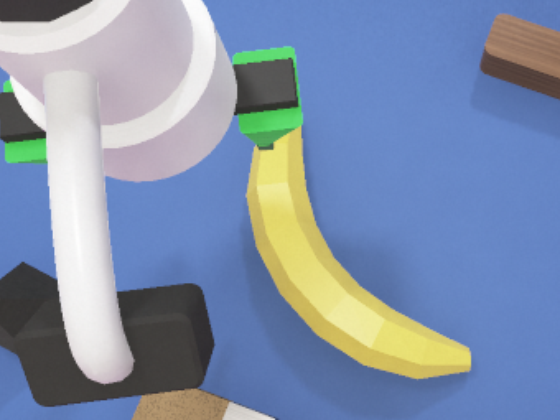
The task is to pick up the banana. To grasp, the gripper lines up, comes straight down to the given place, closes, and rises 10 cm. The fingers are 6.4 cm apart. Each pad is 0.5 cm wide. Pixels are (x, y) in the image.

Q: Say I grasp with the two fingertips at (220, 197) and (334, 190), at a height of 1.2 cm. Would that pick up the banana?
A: Yes.
